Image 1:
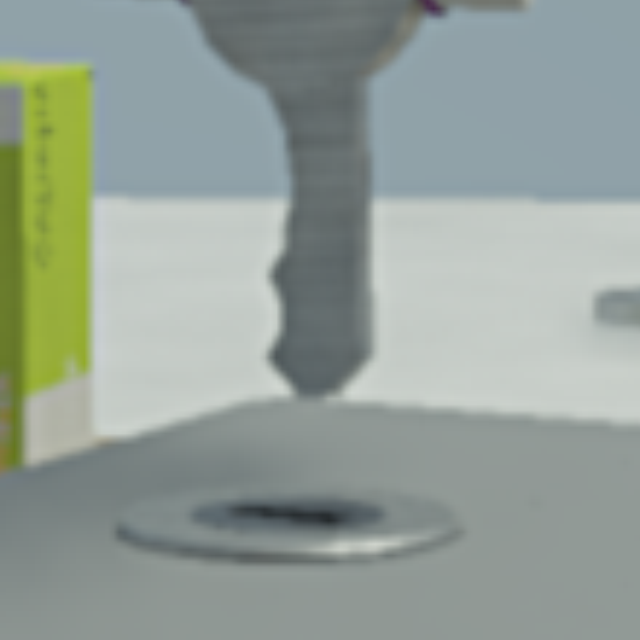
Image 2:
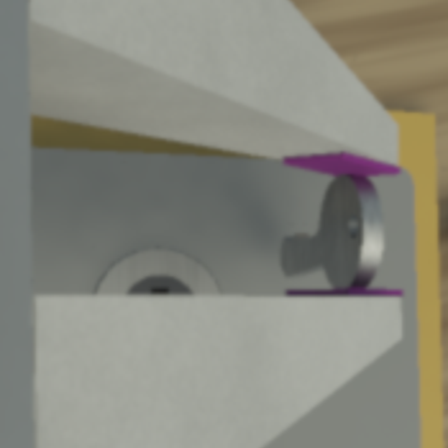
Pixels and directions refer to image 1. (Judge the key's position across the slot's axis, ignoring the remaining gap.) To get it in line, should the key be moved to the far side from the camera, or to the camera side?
To the camera side, 26.4 mm.

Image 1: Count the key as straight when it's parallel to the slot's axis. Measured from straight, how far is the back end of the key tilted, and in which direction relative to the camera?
5.1°, away from the camera

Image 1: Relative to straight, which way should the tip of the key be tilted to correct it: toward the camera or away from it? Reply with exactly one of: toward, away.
away

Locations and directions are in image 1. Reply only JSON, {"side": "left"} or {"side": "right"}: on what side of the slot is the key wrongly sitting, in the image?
{"side": "right"}

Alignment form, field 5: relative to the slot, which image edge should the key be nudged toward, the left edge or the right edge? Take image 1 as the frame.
Left edge

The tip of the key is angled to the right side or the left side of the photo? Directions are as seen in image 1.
It is angled to the right side.

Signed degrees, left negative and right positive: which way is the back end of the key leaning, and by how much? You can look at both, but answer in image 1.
-2.1°
